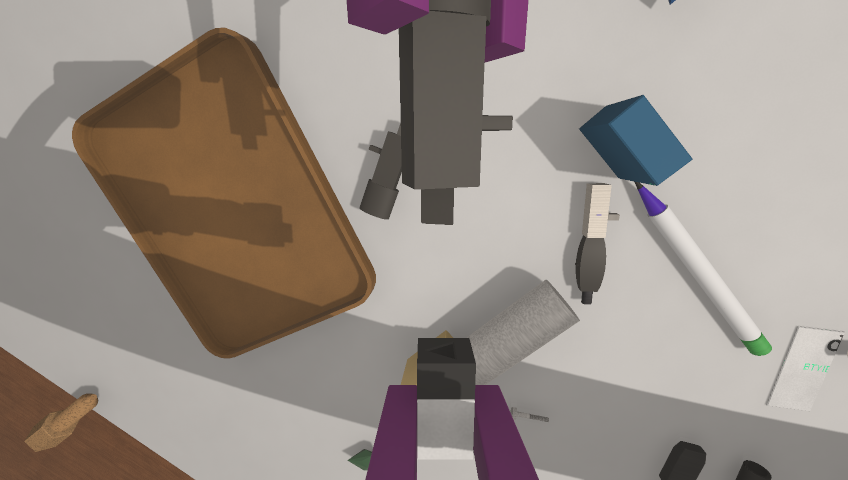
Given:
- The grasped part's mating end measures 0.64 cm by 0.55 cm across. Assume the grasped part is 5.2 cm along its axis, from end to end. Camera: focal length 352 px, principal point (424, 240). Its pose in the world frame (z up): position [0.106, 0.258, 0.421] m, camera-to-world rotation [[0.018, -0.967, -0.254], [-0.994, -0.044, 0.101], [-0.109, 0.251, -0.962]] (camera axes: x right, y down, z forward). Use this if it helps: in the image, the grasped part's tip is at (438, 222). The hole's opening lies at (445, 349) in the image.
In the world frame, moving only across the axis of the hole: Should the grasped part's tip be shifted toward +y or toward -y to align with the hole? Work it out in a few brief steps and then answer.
Move to the right ≈ 1.6 mm, along [0.02, -1.00, -0.05]
Move further from the camera ≈ 2.5 mm, along [-0.04, 0.05, -1.00]
y: 1.6 × -1.0 + 2.5 × 0.05 = -1.5 mm
So: -y
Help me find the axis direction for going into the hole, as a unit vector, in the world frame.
[-1.00, -0.02, 0.04]
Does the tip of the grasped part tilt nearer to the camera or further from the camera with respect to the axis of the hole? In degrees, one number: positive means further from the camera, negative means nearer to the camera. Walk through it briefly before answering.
If it were straight, the grasped part would be seen about 81° from end-on
It's seen about 77° from end-on
Its rear end leans 81 - 77 = 4° nearer to the camera, so its tip points further from the camera
So: 4
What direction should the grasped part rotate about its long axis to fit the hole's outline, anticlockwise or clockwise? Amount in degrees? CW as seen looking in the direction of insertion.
Clockwise, 16°
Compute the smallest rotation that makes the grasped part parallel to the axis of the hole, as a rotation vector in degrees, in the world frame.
[0, 4, 0]
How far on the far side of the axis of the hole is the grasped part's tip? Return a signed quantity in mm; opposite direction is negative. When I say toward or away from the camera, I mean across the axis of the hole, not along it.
-2.5
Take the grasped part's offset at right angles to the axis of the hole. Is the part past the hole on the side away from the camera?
No
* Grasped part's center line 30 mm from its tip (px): (440, 56)
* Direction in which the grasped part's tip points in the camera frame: [0.00, 0.96, 0.28]
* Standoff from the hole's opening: 29.3 mm
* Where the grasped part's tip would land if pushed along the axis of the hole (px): (437, 355)
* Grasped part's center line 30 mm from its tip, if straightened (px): (440, 59)
